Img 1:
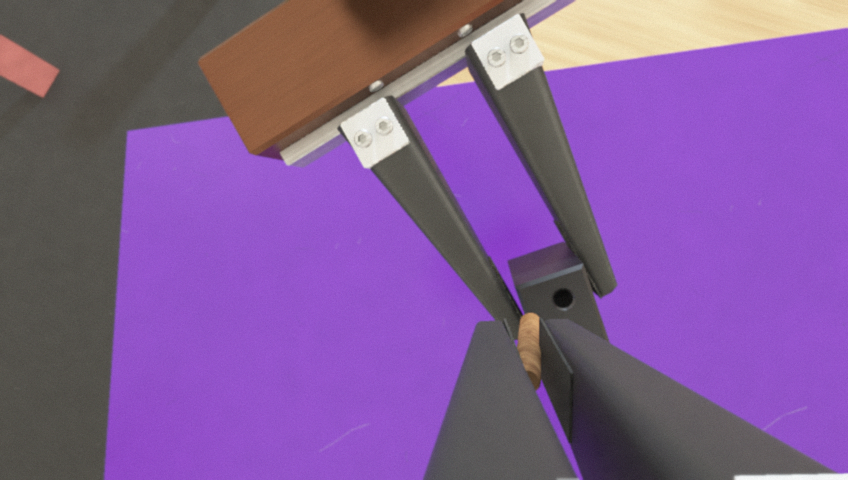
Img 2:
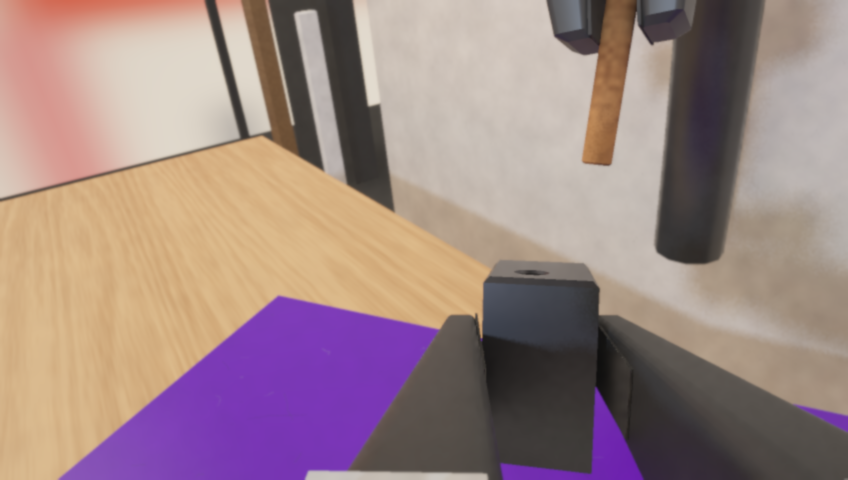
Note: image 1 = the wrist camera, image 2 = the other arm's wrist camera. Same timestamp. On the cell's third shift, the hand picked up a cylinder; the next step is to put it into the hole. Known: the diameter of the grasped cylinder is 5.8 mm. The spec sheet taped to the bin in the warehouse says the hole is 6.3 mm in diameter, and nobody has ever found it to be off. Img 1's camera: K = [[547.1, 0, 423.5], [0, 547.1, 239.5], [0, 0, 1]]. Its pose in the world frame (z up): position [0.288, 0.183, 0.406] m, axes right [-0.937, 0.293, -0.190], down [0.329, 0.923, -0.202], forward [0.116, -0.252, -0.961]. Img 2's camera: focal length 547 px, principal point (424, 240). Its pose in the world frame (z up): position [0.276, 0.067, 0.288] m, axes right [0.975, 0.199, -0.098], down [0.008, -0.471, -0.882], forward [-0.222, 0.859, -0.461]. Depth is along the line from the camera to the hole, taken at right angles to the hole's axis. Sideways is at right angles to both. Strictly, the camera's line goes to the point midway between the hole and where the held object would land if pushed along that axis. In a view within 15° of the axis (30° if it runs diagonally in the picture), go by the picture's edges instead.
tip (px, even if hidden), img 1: (530, 322)
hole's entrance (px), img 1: (563, 299)
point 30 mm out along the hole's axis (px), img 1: (582, 331)
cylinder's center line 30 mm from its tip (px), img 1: (528, 361)
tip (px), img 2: (596, 164)
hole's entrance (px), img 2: (531, 272)
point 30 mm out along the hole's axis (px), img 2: (536, 131)
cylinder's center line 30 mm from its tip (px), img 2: (621, 6)
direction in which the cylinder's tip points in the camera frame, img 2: [-0.10, 0.98, 0.18]
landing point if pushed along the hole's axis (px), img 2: (591, 278)
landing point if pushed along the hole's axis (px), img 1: (523, 299)
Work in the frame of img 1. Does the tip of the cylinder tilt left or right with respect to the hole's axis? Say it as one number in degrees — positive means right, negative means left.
+6
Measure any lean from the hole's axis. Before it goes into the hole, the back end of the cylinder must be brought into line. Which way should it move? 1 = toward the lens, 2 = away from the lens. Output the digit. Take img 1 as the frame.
2
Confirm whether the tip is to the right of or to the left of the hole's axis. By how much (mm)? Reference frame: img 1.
left, 12 mm
